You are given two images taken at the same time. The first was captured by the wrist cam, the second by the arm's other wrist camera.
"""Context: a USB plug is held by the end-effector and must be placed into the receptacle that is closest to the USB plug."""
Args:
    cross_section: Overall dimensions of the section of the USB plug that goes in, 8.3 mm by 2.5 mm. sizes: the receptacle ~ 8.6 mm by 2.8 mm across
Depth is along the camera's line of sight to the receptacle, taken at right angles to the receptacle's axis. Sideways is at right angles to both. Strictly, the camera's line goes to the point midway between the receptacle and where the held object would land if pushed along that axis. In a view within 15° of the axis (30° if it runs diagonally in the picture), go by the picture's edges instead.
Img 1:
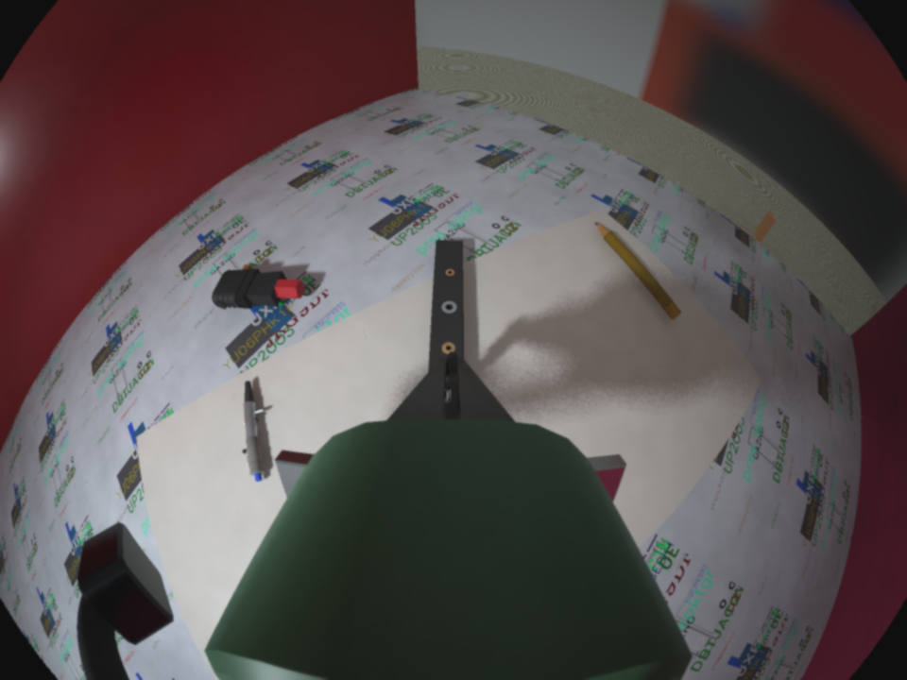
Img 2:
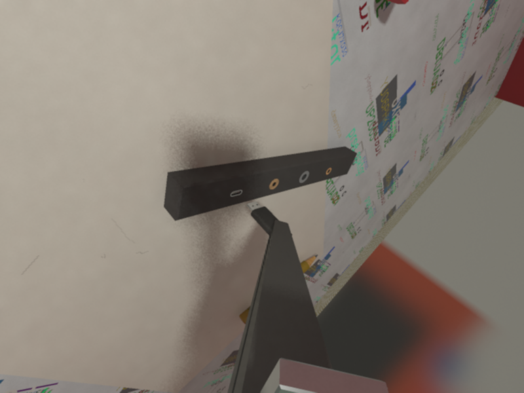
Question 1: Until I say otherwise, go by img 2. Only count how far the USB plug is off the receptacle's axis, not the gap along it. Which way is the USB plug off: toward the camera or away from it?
Away from the camera, 2 mm.
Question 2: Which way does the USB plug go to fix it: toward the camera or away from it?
Toward the camera, 2 mm.
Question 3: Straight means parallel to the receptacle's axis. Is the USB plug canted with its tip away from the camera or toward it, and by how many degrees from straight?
Tip toward the camera, 4°
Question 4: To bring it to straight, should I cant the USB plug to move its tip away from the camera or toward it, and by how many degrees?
Tip away from the camera, 4°
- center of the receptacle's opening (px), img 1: (447, 395)
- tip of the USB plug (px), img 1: (447, 384)
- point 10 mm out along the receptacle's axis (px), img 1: (447, 390)
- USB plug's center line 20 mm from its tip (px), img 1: (450, 371)
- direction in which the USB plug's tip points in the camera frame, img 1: [-0.11, 0.50, 0.86]
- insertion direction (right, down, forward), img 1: [-0.01, 0.51, 0.86]
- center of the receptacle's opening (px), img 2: (236, 193)
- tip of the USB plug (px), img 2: (251, 203)
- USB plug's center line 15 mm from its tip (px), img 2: (265, 219)
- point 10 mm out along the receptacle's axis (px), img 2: (245, 201)
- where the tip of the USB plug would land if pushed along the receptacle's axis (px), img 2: (239, 192)
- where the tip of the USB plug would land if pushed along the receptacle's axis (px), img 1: (447, 392)
